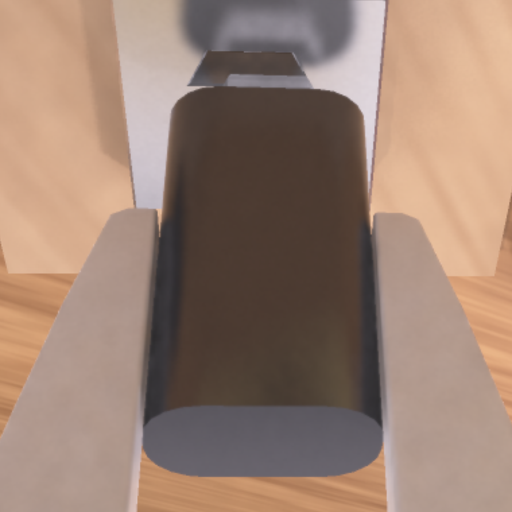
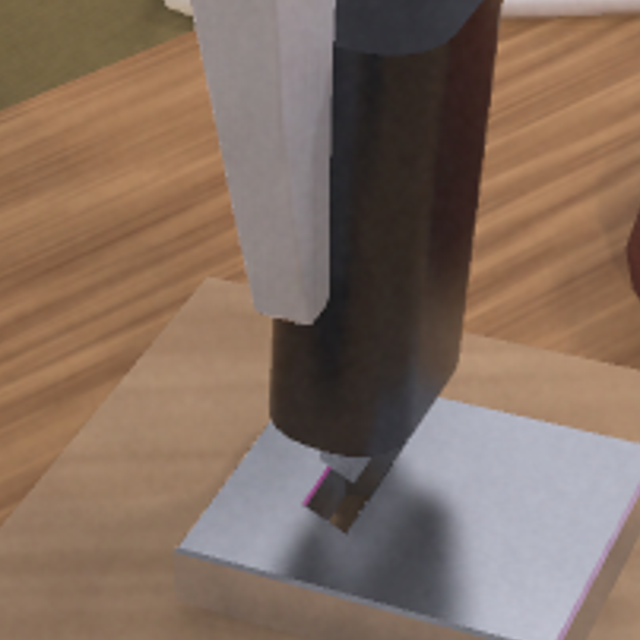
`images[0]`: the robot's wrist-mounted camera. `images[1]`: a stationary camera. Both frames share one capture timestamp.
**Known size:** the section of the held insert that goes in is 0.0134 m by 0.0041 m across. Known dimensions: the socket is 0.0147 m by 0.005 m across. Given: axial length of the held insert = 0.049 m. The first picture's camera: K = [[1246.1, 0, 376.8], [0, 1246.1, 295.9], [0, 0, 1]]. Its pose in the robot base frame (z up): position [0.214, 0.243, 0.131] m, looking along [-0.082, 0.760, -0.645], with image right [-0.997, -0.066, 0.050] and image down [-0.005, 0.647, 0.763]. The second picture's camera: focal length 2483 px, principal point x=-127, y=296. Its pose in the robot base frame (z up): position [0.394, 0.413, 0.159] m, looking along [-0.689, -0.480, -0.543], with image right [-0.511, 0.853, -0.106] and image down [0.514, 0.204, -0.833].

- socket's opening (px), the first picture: x=250, y=69
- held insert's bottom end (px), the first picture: x=268, y=87
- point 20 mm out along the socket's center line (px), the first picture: x=247, y=184
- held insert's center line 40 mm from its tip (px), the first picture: x=264, y=365
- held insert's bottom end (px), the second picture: x=359, y=440
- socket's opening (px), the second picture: x=350, y=480
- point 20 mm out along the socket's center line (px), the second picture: x=350, y=307
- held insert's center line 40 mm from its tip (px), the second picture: x=391, y=79
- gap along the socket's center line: 3.2 mm
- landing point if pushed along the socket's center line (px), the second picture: x=359, y=467
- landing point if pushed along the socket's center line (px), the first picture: x=268, y=69
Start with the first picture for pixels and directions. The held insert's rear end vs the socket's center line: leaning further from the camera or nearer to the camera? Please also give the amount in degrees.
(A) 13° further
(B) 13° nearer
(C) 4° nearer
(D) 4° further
D
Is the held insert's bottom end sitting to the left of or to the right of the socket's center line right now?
right
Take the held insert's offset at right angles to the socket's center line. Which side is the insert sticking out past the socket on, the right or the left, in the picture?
right
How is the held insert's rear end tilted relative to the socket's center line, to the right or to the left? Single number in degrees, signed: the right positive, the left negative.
0
